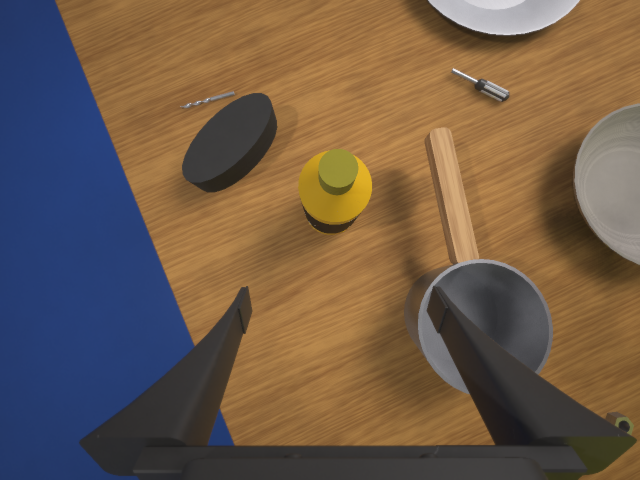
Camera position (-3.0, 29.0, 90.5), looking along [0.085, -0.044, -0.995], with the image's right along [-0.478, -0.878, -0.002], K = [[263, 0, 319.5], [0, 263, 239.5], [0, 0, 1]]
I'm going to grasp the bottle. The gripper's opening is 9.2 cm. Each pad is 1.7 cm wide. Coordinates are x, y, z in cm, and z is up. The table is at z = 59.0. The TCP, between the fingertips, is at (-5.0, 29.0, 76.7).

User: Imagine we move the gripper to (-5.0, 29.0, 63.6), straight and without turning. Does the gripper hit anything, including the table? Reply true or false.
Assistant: false

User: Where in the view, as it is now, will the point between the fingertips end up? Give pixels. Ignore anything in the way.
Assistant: (330, 282)

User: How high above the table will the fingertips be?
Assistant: 4.6 cm

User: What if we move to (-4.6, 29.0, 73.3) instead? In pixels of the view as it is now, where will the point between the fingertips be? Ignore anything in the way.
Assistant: (333, 286)

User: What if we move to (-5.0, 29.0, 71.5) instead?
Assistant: (334, 289)

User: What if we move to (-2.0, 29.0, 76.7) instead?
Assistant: (312, 247)

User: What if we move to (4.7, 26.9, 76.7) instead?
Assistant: (288, 123)
